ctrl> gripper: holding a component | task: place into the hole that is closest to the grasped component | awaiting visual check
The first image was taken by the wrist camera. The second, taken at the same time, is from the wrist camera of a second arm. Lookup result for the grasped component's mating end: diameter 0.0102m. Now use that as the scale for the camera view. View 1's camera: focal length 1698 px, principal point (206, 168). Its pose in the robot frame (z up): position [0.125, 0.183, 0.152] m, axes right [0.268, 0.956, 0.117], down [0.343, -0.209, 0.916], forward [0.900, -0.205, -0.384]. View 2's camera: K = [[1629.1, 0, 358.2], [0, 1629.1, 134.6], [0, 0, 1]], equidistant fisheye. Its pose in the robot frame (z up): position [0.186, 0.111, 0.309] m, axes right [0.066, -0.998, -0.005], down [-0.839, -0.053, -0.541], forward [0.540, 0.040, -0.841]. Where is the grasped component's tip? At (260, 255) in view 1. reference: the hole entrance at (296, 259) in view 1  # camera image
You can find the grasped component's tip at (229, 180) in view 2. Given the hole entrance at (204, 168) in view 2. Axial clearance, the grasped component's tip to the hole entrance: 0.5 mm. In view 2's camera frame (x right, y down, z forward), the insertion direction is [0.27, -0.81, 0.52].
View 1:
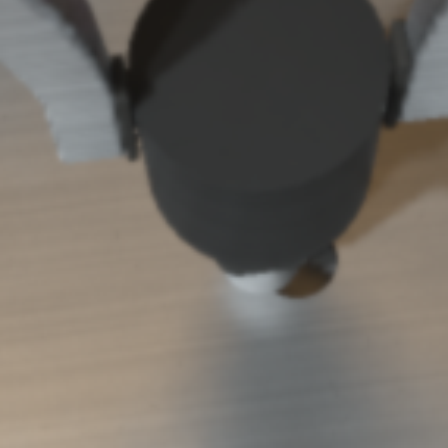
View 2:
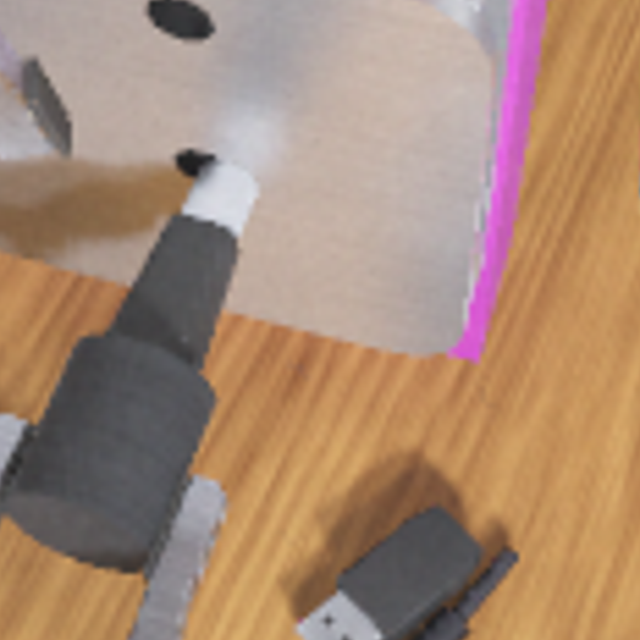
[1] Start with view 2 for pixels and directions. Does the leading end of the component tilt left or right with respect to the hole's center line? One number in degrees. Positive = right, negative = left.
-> +2.7

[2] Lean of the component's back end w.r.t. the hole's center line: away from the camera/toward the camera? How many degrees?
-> toward, 4.1°

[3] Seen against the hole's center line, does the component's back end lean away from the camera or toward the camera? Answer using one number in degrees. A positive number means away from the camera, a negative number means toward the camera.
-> -4.1

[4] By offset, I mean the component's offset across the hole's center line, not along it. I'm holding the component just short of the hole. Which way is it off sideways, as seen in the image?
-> Right.

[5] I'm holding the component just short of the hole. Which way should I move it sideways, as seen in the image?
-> Left.
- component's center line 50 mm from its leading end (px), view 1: (258, 124)
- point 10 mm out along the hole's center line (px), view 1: (294, 232)
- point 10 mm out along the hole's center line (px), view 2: (184, 219)
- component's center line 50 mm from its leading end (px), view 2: (117, 440)
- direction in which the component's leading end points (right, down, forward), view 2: [0.29, -0.76, 0.58]
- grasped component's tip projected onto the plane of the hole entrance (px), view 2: (230, 177)
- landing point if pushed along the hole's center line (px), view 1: (260, 256)

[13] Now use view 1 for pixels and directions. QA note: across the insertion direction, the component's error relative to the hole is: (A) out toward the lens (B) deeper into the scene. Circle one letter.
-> B

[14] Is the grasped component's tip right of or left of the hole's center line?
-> left

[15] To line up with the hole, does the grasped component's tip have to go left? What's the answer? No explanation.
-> no

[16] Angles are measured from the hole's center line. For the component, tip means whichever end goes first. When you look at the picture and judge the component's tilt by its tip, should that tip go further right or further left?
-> The tip should go further right.
